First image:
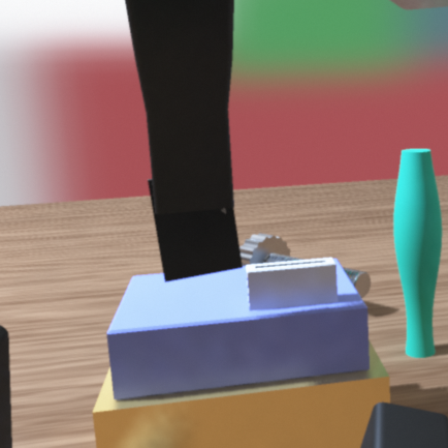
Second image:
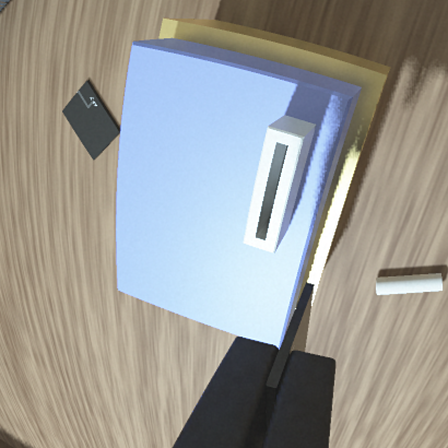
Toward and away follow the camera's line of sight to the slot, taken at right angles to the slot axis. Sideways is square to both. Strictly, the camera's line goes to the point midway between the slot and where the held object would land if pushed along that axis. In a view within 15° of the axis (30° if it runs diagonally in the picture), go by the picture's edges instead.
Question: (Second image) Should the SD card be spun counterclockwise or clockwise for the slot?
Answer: Clockwise

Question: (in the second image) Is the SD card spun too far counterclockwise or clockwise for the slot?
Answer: Counterclockwise

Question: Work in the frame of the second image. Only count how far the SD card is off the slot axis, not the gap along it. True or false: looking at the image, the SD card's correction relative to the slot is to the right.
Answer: False

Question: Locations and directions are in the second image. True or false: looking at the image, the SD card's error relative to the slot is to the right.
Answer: True

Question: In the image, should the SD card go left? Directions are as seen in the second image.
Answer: Yes

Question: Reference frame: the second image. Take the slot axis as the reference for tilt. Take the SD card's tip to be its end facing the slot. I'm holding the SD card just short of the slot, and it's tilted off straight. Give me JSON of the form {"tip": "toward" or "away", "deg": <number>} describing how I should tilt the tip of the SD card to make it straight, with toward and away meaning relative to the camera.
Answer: {"tip": "away", "deg": 5}

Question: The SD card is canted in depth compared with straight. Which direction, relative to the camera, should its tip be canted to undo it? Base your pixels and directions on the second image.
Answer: Away from the camera

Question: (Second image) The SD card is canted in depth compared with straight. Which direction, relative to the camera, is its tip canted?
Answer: Toward the camera

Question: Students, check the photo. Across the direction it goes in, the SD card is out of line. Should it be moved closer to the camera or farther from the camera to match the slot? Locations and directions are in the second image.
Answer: Closer

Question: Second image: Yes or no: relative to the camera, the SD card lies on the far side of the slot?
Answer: Yes
